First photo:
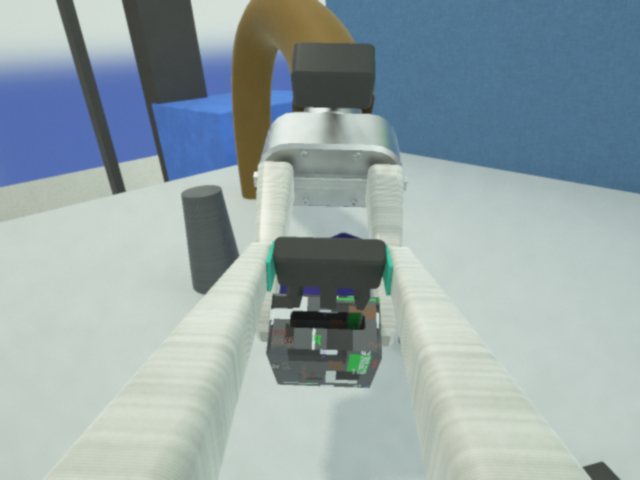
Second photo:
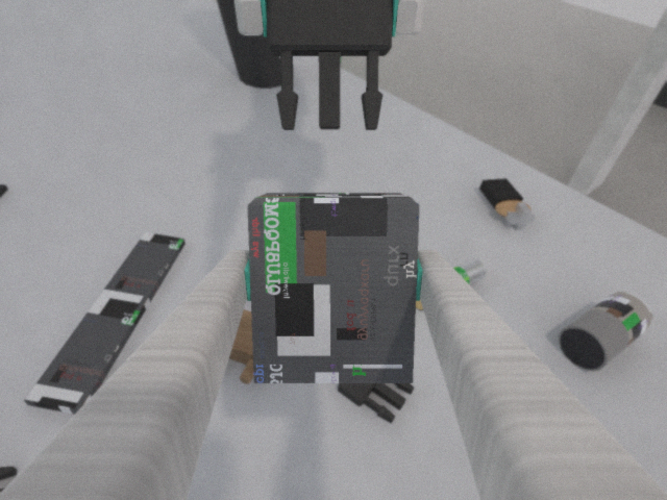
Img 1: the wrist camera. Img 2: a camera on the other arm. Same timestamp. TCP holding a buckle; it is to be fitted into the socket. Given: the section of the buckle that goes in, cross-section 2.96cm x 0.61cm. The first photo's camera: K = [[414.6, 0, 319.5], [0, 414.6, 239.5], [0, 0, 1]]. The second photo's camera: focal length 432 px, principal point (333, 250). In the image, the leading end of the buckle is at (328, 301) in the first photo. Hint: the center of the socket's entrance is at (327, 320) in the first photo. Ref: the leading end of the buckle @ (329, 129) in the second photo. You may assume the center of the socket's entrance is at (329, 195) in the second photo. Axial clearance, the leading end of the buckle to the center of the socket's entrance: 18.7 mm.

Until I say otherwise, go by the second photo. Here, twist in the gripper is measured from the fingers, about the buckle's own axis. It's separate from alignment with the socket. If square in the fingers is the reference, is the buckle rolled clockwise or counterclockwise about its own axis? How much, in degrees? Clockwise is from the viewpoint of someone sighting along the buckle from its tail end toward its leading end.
0°
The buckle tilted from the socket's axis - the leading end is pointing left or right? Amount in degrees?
0°
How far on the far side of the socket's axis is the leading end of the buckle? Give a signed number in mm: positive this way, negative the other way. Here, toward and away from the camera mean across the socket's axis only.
0.0
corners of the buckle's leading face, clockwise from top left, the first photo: (293, 292), (363, 295), (364, 310), (291, 307)
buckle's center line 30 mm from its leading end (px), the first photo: (329, 262)
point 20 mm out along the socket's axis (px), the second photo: (329, 124)
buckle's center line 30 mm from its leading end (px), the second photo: (329, 15)
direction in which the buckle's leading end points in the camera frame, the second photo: [0.00, 0.98, 0.19]
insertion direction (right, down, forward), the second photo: [0.00, 0.98, 0.19]
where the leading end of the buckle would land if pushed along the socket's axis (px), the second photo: (329, 195)
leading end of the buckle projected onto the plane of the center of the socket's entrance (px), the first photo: (327, 320)
